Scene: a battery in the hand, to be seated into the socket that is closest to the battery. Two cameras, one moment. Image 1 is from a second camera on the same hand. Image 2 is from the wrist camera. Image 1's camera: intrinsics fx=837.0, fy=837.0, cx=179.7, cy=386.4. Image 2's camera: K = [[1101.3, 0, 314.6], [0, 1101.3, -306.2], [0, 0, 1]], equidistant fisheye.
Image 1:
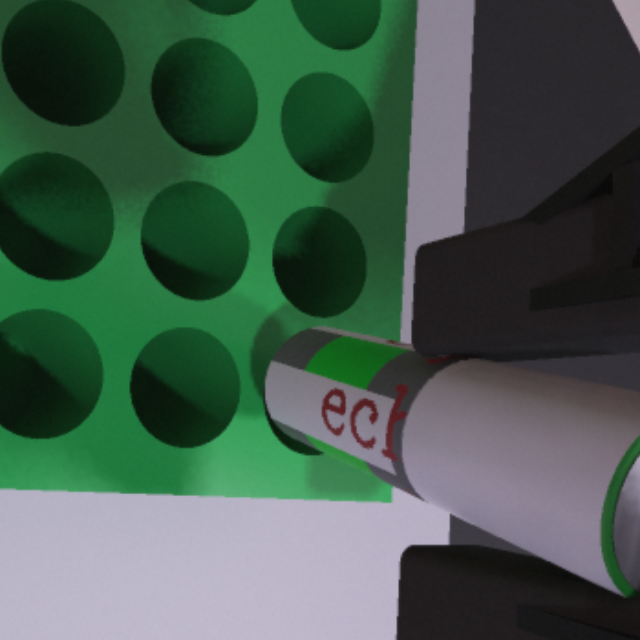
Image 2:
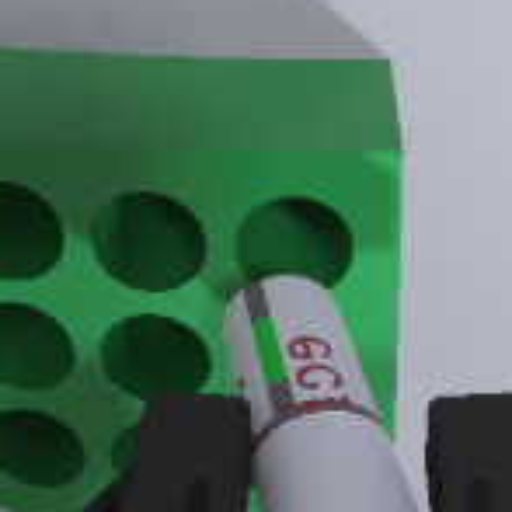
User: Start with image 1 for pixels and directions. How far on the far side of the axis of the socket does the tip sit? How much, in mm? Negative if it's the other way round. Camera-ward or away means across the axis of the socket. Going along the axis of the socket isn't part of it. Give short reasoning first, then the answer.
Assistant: Image 1: tip at (315,384), socket at (313,399)
Image 2: tip at (280,321), socket at (294,248)
Let g be the gap along the axis, d the offset away from image 1's camera, and s the offset downward in image 1
s ≈ -1.9 mm
In image 1 it looks 0.4 mm out along the axis: 0.54 g + 0.84 d + 0.01 s = 0.4
In image 2 it looks 9.5 mm out along the axis: 0.47 g - 0.86 d - 0.17 s = 9.5
Solving: g = 9.4 mm, d = -5.5 mm
=> -5.5
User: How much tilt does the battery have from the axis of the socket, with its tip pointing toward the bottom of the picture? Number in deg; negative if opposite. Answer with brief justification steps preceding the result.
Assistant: Tip at (315,384)
30 mm back along its center line: (483,441)
If it were straight, that would be at (500,374)
The difference has a component of 65.7 px toward the bottom of the picture
At about 11.16 px/mm, that's 65.7 / 11.16 = 5.9 mm
Its back end leans asin(5.9 / 30) = 11° that way, so its tip points toward the top of the picture
=> -11
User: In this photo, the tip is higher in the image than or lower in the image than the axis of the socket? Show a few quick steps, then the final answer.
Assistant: Tip at (315,384), socket at (313,399)
Gap along the axis ≈ 9.3 mm
Pushed straight in, it lands at (277,386)
Its miss has a component of 14.1 px toward the top of the picture
Scale that way ≈ 7.46 px/mm
Offset = 14.1 / 7.46 = 1.9 mm
=> Higher
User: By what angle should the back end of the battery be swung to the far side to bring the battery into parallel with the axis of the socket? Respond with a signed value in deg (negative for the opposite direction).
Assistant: 3
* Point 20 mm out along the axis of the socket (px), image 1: (409,396)
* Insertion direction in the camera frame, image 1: [-0.40, 0.03, 0.91]
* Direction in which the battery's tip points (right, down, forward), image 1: [-0.35, -0.17, 0.92]
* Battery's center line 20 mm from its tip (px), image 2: (309,419)
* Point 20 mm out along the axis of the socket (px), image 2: (286,329)
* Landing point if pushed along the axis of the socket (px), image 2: (284,285)
